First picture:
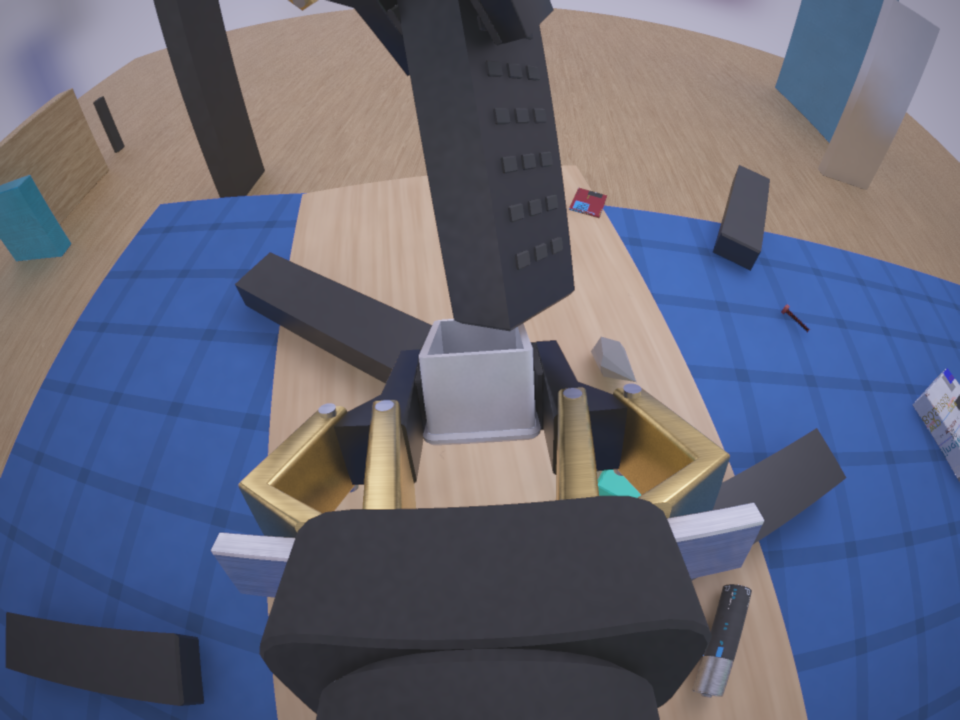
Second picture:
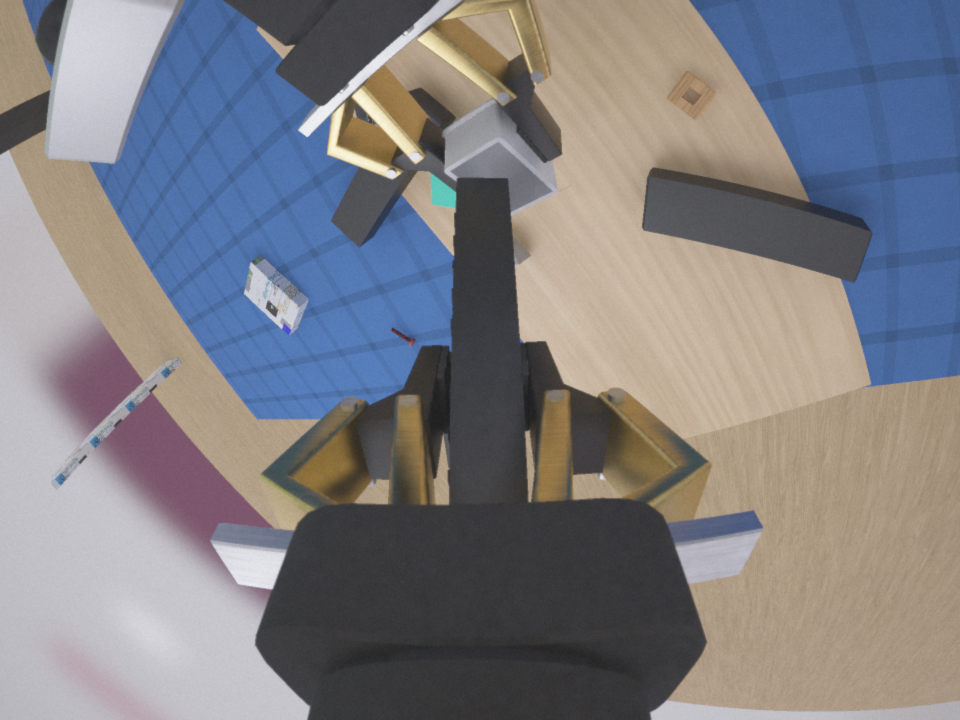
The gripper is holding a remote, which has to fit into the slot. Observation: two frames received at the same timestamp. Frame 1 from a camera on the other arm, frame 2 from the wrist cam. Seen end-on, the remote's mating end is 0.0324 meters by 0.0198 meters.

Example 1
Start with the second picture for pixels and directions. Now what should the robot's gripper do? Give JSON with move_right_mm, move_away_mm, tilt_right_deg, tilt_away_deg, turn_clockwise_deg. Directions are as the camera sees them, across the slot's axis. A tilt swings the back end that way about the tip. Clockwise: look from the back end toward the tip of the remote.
{"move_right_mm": 9.3, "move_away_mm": -8.1, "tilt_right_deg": 0, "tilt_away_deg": 8, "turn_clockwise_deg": -41}
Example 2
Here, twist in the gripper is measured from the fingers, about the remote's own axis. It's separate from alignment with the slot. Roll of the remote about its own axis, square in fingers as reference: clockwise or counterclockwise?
Clockwise
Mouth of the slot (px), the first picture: (476, 333)
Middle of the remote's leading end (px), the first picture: (517, 308)
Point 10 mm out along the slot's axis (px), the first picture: (473, 299)
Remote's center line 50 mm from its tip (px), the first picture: (491, 132)
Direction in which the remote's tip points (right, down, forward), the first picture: [0.15, 0.90, 0.41]
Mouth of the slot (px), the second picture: (503, 180)
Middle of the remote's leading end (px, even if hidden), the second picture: (481, 205)
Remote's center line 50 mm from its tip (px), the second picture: (483, 303)
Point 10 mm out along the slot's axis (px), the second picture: (504, 199)
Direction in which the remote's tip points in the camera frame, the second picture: [-0.01, -0.88, 0.48]
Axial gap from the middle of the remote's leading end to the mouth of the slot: 6.1 mm
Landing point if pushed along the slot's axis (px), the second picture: (481, 194)
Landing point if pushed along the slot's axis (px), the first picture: (518, 329)
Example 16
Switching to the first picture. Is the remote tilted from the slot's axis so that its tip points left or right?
Right
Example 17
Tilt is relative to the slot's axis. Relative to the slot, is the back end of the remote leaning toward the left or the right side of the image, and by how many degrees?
Toward the left side, 5 degrees
